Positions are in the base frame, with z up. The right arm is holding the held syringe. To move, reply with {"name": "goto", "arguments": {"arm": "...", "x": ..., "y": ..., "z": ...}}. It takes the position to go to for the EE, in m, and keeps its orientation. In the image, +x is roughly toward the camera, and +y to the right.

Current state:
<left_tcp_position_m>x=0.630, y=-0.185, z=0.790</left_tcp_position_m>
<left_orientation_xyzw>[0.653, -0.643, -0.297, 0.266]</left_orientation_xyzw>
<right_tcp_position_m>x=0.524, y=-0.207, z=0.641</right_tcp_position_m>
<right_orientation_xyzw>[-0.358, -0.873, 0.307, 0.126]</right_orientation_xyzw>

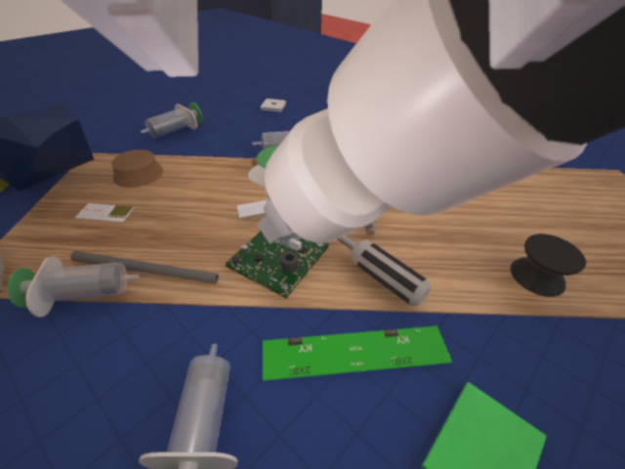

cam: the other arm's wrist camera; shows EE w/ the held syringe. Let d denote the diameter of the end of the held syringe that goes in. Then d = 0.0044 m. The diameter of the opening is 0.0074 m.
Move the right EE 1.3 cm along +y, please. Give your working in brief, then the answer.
Now at x=0.524, y=-0.207, z=0.641
Move by x=0.000, y=0.013, z=0.000
x: 0.524 + 0.000 = 0.524
y: -0.207 + 0.013 = -0.194
z: 0.641 + 0.000 = 0.641
Answer: {"name": "goto", "arguments": {"arm": "right", "x": 0.524, "y": -0.194, "z": 0.641}}

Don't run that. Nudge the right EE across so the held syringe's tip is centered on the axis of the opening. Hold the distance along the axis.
{"name": "goto", "arguments": {"arm": "right", "x": 0.529, "y": -0.206, "z": 0.641}}
